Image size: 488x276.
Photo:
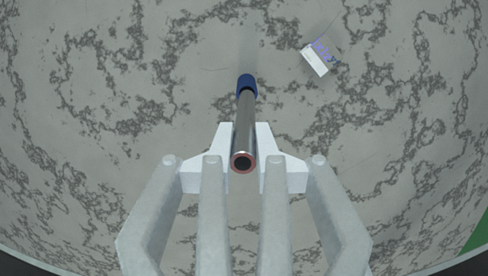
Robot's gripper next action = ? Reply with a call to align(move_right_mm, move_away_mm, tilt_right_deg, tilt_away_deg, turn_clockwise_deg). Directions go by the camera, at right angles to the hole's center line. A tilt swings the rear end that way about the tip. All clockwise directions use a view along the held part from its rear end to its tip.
align(0.0, 0.0, 2, -1, 0)
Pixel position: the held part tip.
(247, 97)
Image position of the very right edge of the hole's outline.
(254, 93)
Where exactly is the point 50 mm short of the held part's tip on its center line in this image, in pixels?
(244, 129)
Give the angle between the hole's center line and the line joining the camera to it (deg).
17°
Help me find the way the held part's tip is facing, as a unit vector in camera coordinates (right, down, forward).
[0.03, -0.47, 0.88]
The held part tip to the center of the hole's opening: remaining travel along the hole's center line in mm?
Unclear from this far: about 0 to 13 mm. A closer look would help.
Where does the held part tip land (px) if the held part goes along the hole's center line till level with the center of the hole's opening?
(246, 93)
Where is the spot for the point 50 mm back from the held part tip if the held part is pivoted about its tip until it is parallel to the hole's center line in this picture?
(248, 127)
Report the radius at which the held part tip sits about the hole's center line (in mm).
0.0 mm
